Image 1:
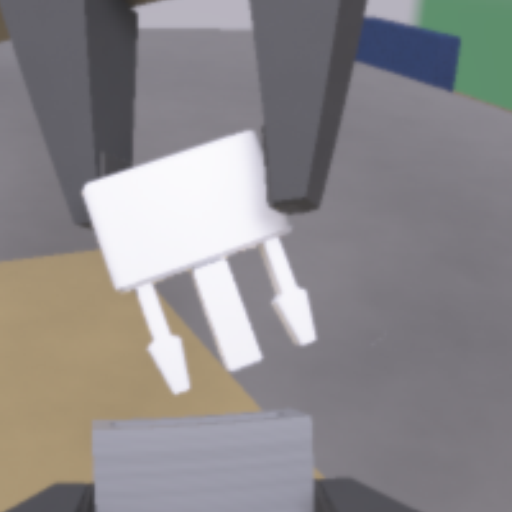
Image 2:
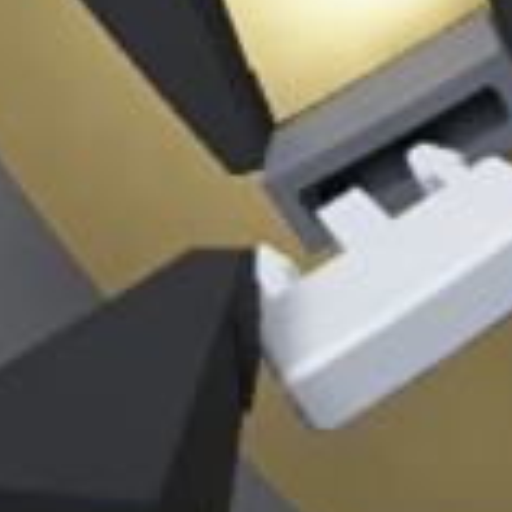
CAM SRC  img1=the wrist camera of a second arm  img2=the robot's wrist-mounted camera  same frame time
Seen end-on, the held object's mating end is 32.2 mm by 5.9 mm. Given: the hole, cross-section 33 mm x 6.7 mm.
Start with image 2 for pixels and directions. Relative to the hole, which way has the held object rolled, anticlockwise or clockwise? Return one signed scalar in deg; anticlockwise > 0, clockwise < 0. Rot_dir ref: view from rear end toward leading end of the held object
-2
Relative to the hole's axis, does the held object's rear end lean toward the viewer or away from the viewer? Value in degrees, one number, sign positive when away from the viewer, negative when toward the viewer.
-9
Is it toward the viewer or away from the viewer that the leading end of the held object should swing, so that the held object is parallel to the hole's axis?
Toward
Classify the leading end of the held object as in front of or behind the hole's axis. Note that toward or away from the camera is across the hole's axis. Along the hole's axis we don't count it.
Behind
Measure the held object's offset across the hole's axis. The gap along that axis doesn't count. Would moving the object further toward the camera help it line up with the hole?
Yes
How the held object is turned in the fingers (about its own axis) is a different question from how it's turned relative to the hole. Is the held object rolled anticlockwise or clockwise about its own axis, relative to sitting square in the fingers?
Anticlockwise
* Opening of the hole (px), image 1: (198, 420)
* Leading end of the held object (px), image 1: (244, 366)
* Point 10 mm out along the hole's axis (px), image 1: (196, 369)
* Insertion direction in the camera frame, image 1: [0.04, 0.97, -0.26]
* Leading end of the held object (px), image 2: (347, 216)
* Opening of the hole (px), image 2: (403, 157)
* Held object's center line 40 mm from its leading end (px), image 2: (438, 311)
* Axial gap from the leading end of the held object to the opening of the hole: 10.0 mm
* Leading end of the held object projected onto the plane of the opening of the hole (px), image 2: (348, 187)
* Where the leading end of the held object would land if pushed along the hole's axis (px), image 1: (246, 417)
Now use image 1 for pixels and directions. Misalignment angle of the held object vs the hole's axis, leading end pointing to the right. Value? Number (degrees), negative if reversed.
17
